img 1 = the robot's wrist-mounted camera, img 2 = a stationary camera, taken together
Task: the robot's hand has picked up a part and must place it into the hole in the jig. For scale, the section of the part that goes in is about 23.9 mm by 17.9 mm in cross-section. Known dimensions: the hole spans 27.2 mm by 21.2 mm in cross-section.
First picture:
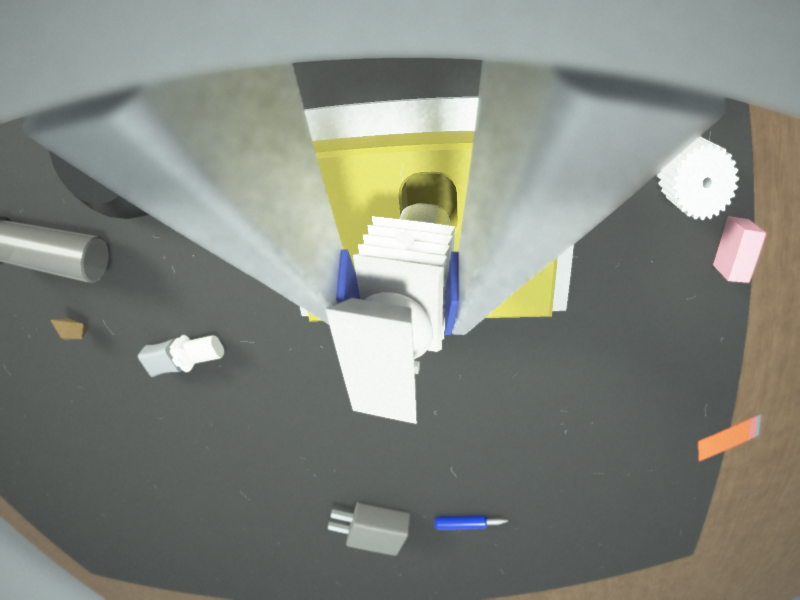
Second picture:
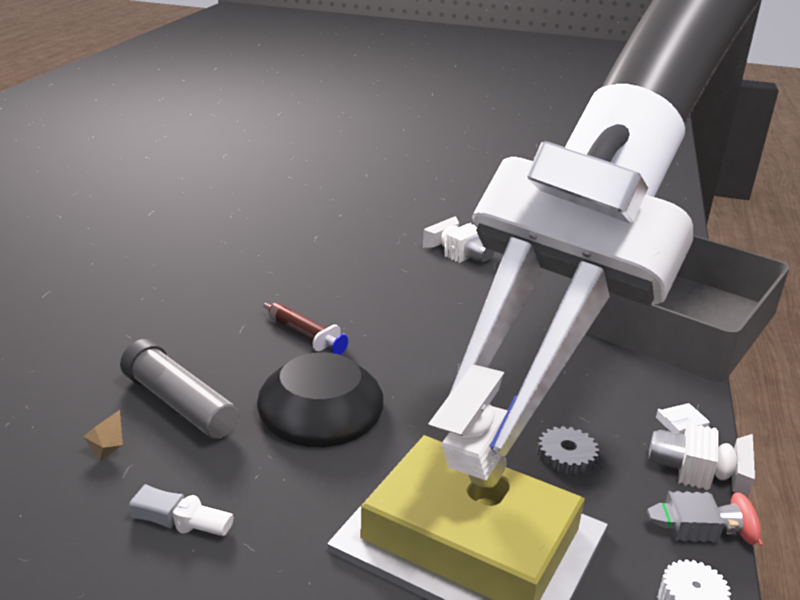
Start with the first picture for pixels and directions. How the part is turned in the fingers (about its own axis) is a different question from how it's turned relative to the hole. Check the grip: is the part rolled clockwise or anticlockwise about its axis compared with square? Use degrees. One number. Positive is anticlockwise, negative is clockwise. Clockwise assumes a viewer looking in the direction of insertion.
1.5

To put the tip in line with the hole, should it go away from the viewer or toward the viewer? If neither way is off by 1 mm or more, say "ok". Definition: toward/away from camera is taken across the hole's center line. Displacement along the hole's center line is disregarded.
toward

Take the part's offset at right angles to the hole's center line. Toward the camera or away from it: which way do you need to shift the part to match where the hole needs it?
Toward

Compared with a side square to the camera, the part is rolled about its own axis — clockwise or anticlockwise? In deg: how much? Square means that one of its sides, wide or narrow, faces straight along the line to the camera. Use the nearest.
15.2° anticlockwise

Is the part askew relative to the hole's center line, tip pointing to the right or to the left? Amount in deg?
8.7° right

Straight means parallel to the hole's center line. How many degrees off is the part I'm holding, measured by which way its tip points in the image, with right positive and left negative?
8.7°

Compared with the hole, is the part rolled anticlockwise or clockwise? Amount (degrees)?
4.7° clockwise

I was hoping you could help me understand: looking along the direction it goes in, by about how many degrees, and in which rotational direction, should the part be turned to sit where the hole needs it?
4.7° counterclockwise

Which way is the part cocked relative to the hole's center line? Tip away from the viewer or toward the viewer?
toward

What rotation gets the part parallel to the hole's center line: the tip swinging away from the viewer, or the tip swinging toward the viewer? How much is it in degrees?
16.4° away
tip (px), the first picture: [428, 225]
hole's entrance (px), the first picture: [429, 208]
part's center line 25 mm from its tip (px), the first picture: [411, 272]
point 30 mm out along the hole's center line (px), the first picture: [426, 240]
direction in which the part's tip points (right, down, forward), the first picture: [0.24, -0.73, 0.64]
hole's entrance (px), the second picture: [489, 488]
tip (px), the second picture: [489, 474]
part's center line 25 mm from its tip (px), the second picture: [481, 446]
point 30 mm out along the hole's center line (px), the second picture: [494, 449]
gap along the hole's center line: 12.3 mm
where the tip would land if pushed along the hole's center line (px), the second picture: [487, 490]
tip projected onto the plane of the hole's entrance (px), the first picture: [429, 213]
